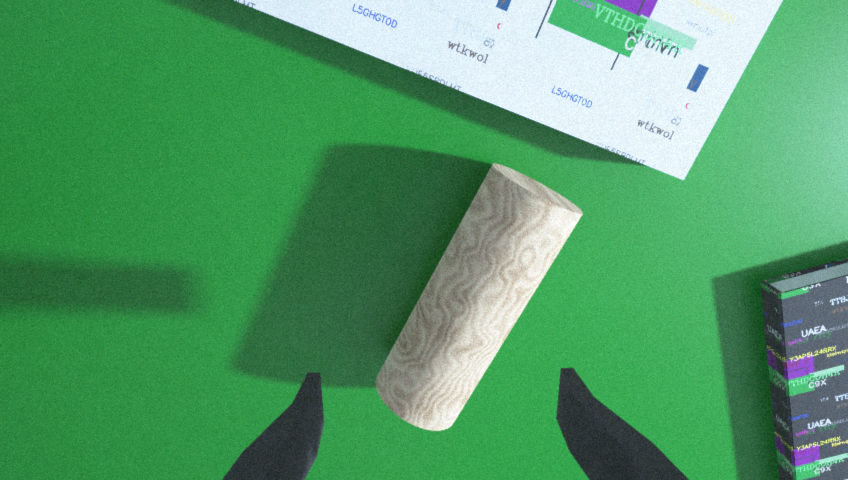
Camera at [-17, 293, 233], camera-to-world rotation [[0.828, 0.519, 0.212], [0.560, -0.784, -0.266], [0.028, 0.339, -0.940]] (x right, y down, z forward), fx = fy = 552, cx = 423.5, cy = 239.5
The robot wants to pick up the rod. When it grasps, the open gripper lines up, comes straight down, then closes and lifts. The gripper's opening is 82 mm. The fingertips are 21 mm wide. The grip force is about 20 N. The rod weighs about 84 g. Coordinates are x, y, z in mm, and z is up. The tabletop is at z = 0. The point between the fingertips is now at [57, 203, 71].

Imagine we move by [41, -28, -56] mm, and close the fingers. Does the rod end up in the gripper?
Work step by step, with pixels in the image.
Open fingertips: [384, 407] and [557, 404]
Their height above the table: 15 mm
Way in: clear.
The fingers overlap it by 25 mm from their tips.
They meet a corner or a slope.
That's too steep for friction to hold.
Answer: No.
